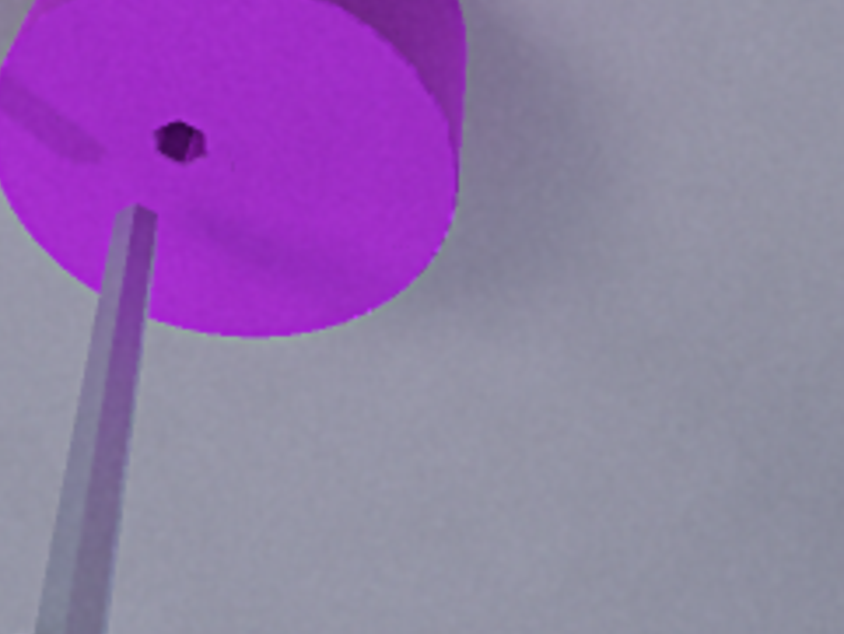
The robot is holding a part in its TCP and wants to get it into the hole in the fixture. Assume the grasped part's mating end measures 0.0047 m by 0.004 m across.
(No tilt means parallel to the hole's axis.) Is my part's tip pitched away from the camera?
Yes.
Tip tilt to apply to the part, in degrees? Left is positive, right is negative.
-4°
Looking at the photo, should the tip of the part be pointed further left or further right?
It should be pointed further right.
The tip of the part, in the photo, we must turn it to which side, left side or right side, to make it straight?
right
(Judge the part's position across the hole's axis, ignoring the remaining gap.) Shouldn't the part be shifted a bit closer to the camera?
Yes
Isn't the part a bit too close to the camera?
No
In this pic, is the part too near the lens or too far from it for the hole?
Too far
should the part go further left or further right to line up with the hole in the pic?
further right
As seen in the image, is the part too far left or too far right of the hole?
Too far left
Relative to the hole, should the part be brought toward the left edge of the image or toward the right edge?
It should be brought toward the right edge.
